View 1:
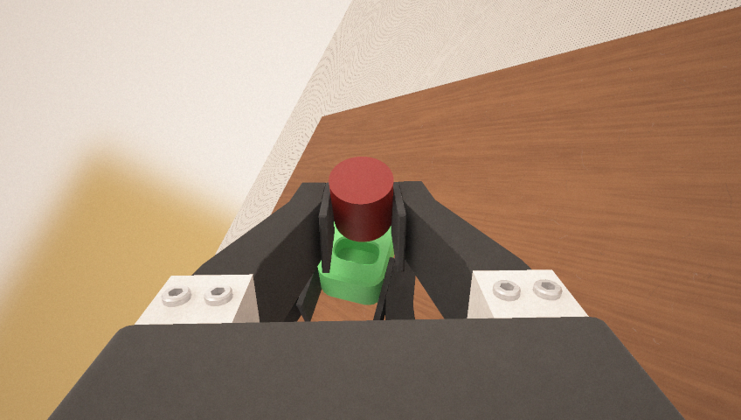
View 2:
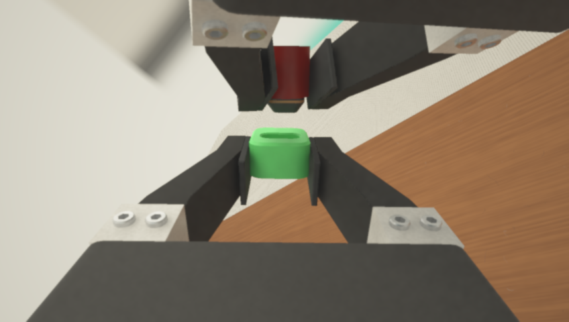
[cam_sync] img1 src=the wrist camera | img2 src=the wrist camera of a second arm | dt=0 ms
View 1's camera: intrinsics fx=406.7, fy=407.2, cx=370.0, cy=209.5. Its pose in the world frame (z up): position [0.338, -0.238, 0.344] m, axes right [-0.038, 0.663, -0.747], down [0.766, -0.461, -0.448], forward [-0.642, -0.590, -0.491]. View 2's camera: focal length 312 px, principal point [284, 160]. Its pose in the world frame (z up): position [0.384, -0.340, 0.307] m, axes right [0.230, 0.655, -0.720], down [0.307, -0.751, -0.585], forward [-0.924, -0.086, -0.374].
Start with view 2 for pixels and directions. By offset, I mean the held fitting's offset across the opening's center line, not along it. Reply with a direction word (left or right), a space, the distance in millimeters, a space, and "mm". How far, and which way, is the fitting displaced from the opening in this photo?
right 2.0 mm
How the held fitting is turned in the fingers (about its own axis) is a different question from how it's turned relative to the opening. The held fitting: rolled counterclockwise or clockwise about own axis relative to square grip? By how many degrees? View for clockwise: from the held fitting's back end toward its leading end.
19° clockwise
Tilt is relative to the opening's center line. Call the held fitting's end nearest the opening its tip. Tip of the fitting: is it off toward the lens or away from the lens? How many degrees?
Away from the lens, 2°
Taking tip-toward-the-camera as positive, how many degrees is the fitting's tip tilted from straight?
-2 degrees
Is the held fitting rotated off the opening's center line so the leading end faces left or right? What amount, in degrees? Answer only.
1° right
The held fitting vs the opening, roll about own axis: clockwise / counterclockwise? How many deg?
3° clockwise
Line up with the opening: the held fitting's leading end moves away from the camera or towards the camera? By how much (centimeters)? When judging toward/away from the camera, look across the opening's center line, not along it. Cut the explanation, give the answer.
0.29 cm towards
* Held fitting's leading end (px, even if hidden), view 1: [363, 229]
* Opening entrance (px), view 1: [357, 250]
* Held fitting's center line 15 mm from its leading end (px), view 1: [362, 205]
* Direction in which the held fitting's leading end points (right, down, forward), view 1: [0.02, 0.62, 0.78]
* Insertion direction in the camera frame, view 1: [-0.01, 0.64, 0.77]
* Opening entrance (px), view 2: [280, 135]
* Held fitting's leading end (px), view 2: [285, 111]
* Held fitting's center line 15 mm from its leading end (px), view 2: [285, 78]
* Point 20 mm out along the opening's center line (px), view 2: [281, 91]
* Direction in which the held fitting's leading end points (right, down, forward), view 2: [0.00, 0.94, 0.34]
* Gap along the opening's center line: 1.07 cm
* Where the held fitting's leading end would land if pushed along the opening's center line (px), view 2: [284, 134]
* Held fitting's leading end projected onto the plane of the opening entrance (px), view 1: [364, 245]
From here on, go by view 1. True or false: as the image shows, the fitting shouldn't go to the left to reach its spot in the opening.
False
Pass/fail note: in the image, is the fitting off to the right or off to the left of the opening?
Off to the right
